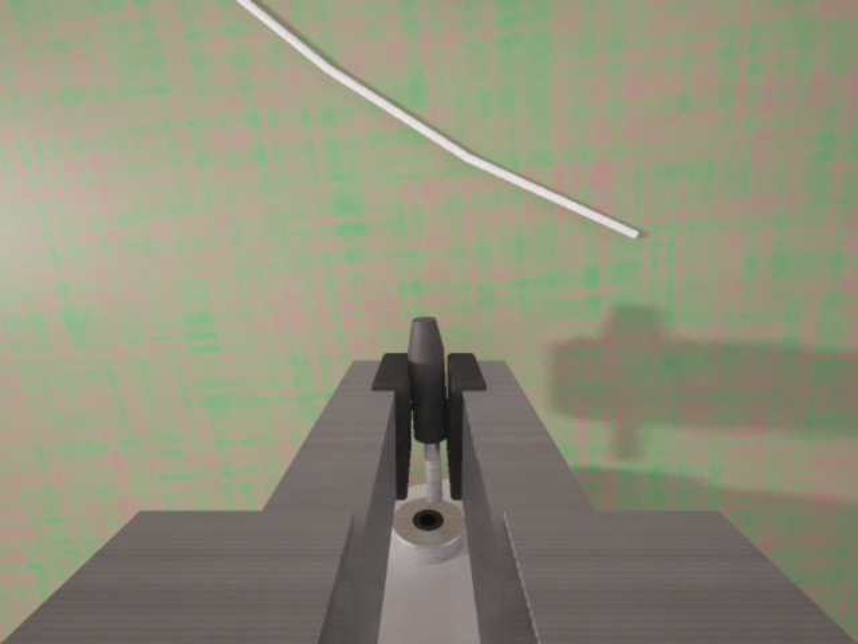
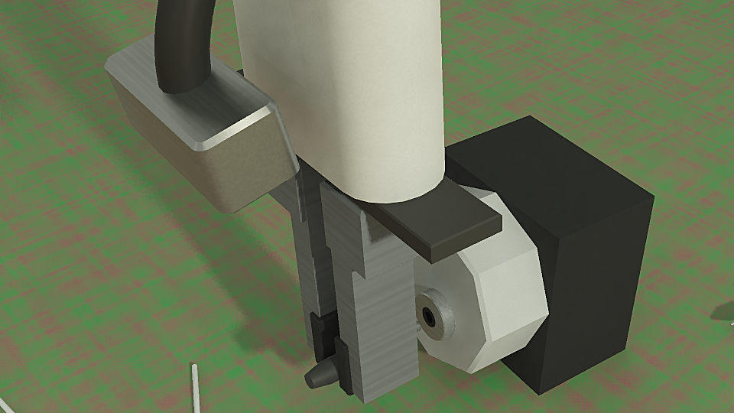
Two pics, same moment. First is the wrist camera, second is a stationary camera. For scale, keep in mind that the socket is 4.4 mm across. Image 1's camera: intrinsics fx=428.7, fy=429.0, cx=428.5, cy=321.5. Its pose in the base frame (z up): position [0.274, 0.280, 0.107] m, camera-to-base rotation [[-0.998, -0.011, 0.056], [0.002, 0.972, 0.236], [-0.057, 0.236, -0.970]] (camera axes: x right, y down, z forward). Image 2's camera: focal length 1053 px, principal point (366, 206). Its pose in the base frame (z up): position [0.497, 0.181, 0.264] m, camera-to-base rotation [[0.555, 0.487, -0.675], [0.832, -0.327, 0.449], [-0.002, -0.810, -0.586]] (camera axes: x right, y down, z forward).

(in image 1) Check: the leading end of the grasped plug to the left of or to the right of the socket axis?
Right

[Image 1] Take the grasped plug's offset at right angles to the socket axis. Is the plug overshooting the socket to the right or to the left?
right

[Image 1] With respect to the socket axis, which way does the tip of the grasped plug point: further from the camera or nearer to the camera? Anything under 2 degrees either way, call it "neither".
neither

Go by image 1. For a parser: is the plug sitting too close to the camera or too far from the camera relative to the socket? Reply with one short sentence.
It is too far from the camera.

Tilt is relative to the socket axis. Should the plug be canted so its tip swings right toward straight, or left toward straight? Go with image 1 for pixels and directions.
Left
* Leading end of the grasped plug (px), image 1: (435, 500)
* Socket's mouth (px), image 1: (428, 519)
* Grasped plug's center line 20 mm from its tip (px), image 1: (430, 427)
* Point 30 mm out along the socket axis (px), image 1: (427, 406)
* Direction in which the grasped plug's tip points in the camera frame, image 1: [0.06, 0.97, 0.24]
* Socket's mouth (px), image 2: (428, 317)
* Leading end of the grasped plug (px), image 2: (418, 324)
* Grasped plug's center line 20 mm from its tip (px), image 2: (373, 348)
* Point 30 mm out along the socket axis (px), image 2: (357, 350)
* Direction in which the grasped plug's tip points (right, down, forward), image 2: [0.80, -0.35, 0.49]
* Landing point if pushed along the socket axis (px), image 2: (425, 321)
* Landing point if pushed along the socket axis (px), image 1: (435, 511)
